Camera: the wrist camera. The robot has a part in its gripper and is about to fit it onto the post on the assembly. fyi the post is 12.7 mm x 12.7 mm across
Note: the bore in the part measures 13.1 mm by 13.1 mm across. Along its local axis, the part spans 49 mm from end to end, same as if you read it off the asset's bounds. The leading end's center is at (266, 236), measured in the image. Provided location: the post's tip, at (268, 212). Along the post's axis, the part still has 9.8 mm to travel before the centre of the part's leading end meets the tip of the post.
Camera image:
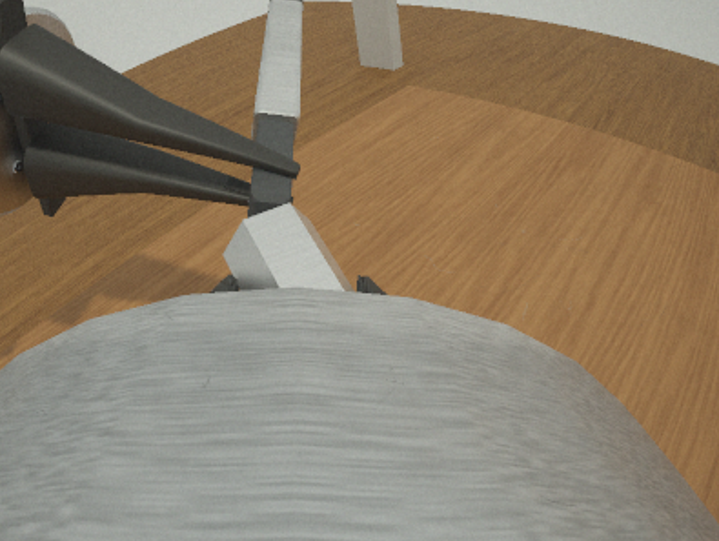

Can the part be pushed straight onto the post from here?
No. Swing the part's rear end 28° to the left and 2° nearer to the camera, pivoting on its leading end. Twist it 8° clockwise, as seen from its rear end. Then guide it straight on.
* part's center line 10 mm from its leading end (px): (281, 261)
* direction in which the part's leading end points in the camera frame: [-0.44, -0.80, 0.41]
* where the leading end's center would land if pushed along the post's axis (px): (268, 211)
